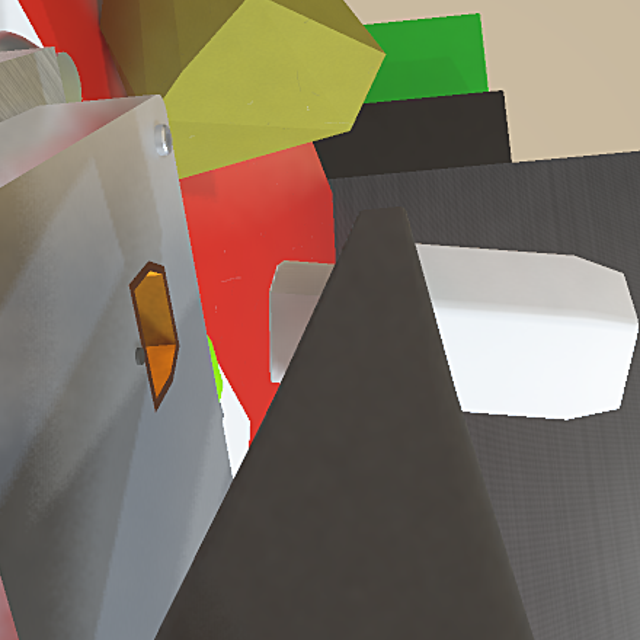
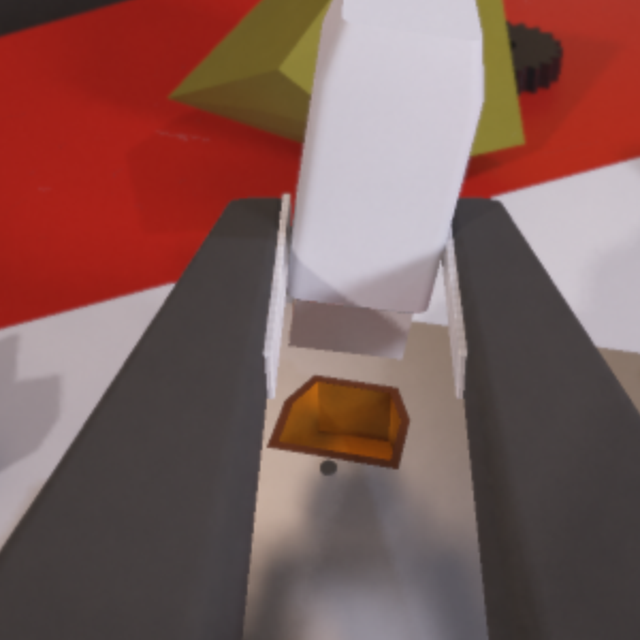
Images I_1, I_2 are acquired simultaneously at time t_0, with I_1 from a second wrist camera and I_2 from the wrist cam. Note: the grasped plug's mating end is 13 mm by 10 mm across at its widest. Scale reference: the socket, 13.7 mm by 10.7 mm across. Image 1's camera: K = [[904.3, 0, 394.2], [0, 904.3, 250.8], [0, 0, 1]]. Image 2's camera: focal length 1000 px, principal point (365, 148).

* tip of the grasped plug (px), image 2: (345, 323)
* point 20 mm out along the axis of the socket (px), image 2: (342, 291)
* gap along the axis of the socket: 14.3 mm
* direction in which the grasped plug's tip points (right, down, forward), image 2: [-0.16, 0.82, 0.55]
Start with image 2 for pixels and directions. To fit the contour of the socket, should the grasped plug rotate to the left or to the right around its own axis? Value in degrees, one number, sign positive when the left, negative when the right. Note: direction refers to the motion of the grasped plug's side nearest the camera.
12
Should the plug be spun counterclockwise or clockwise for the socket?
Clockwise
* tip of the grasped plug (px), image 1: (276, 313)
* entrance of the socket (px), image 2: (344, 418)
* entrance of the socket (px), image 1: (157, 327)
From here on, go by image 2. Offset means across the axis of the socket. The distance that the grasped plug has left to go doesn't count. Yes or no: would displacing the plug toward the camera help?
Yes
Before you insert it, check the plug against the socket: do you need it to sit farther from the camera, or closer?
Closer
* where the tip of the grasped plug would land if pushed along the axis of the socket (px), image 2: (347, 411)
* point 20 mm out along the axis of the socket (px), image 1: (321, 313)
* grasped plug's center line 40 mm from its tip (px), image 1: (605, 338)
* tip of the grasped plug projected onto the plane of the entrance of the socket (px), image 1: (160, 323)
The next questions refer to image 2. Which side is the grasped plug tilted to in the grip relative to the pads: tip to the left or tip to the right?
left
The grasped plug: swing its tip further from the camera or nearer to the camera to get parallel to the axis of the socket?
nearer
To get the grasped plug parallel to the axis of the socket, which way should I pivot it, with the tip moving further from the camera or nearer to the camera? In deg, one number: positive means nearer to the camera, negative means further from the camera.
3
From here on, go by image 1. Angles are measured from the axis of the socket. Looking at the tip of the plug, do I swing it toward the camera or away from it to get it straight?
Away
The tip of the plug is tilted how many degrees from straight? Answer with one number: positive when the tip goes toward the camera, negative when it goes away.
+3°
